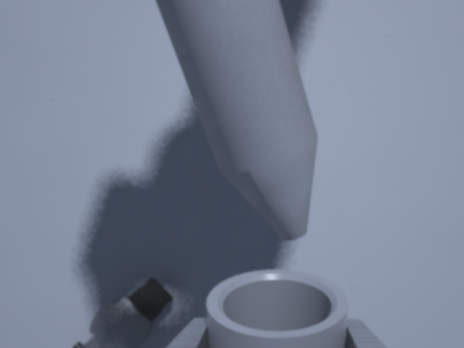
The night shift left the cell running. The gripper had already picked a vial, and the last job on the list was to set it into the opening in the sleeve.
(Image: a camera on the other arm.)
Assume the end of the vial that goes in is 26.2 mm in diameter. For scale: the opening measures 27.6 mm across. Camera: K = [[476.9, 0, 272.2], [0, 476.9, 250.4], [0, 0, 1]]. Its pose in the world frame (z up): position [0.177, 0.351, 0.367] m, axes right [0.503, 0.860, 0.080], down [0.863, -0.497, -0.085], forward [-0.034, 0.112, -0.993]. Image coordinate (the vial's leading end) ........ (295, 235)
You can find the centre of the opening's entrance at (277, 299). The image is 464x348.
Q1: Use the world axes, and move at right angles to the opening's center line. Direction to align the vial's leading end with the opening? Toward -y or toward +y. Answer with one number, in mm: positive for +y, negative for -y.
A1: -8.6
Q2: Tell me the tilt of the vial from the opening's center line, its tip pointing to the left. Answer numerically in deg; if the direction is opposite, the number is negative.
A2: -18
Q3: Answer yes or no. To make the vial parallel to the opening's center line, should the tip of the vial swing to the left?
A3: Yes
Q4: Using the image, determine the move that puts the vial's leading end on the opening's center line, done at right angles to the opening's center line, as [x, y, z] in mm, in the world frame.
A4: [2.9, -8.6, 12.7]
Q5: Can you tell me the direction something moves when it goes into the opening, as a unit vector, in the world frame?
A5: [0.78, -0.42, -0.46]
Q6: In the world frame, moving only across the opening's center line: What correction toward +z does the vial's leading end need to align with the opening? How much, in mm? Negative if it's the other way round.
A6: 12.7
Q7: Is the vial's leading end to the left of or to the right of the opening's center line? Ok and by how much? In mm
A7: Right, 4.5 mm
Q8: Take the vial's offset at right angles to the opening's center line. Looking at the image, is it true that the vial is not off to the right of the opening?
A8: No
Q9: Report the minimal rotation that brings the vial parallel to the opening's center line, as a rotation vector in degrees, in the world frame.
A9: [-7, 5, -16]
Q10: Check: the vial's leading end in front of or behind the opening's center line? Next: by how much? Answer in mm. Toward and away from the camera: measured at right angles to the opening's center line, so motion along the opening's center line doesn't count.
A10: Behind, 15.0 mm
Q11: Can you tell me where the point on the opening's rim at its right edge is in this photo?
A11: (331, 300)
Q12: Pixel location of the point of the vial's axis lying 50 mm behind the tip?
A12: (232, 44)
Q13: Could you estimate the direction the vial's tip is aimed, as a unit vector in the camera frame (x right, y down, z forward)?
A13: [0.31, 0.87, 0.37]
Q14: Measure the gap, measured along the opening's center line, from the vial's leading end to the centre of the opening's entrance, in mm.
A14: 11.7 mm
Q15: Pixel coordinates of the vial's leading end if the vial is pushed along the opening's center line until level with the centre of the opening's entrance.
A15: (294, 273)
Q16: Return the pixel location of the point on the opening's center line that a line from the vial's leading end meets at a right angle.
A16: (277, 256)
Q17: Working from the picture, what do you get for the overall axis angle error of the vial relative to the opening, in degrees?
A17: 18°
